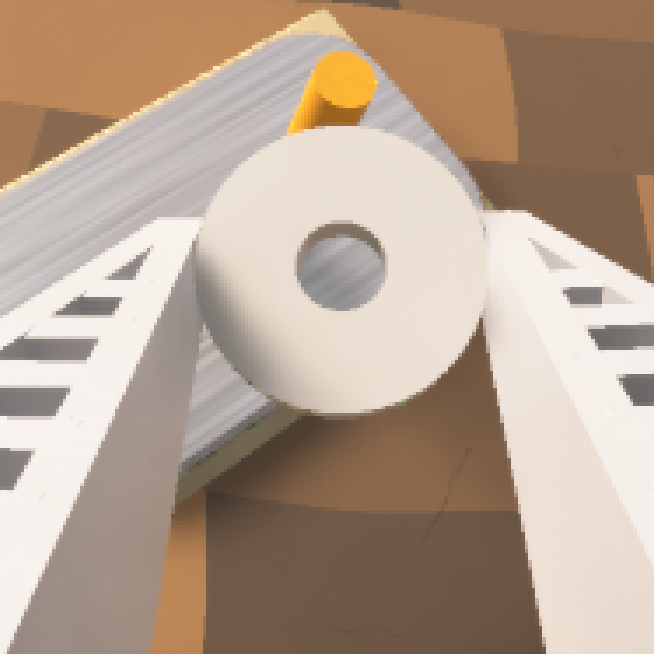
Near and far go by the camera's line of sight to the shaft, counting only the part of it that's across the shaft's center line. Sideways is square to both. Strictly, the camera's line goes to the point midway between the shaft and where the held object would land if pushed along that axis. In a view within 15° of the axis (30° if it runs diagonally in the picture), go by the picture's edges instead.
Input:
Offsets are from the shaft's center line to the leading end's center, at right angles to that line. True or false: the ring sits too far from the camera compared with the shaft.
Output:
False
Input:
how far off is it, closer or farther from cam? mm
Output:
closer, 22.2 mm
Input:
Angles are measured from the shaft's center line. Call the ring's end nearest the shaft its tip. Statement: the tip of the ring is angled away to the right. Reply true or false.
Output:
true
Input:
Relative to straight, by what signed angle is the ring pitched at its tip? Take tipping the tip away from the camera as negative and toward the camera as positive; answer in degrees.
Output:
-16°
